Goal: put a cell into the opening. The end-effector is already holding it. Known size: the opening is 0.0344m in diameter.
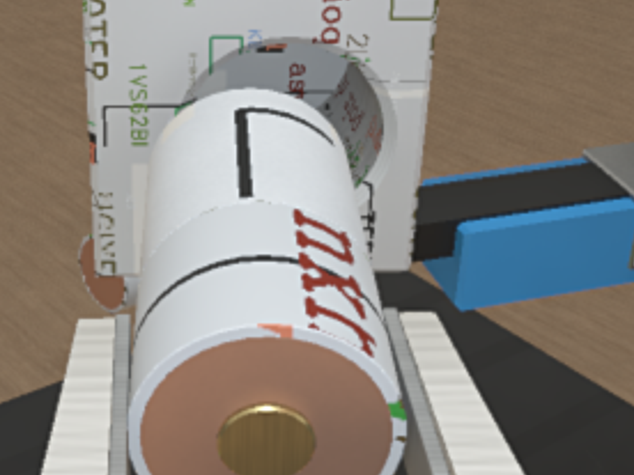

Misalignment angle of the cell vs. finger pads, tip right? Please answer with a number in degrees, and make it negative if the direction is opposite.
+2
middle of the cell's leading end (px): (247, 177)
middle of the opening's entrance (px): (284, 140)
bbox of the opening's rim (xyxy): [185, 48, 385, 225]
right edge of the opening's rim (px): (384, 122)
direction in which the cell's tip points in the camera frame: [0.01, -0.47, 0.88]
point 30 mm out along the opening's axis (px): (306, 236)
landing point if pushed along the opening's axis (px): (243, 151)
